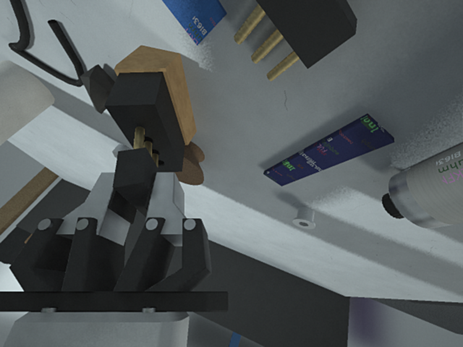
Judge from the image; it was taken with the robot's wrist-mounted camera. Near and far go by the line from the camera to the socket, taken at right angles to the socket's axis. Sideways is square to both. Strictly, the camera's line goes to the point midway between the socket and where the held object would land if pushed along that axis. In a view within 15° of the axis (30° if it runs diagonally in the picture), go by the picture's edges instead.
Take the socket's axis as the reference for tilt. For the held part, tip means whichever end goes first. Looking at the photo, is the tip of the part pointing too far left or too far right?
It's pointing too far left.

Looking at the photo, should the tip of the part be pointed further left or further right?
It should be pointed further right.

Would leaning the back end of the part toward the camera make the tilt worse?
Yes

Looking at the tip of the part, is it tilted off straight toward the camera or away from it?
Away

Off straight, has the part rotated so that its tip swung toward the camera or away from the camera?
Away from the camera

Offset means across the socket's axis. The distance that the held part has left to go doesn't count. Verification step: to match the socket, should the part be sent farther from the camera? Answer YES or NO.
YES

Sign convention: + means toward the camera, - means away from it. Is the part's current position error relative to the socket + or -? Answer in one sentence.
The error is +.

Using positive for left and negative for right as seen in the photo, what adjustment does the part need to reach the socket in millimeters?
-4 mm
